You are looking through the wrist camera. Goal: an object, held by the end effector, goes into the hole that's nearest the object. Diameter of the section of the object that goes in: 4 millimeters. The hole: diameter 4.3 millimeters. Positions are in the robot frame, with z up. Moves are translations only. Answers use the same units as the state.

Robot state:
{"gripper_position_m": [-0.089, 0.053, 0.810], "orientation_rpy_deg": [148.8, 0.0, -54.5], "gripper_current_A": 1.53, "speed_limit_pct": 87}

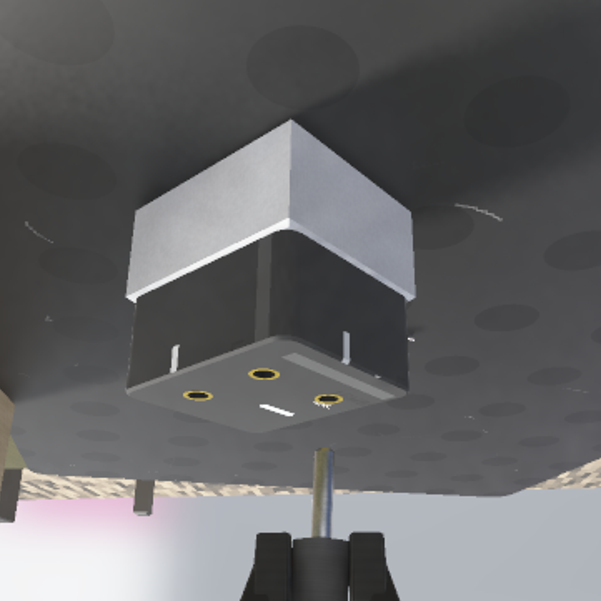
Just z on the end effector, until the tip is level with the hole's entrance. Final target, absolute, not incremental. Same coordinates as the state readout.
[-0.089, 0.053, 0.799]

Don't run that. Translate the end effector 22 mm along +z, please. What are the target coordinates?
[-0.089, 0.053, 0.832]
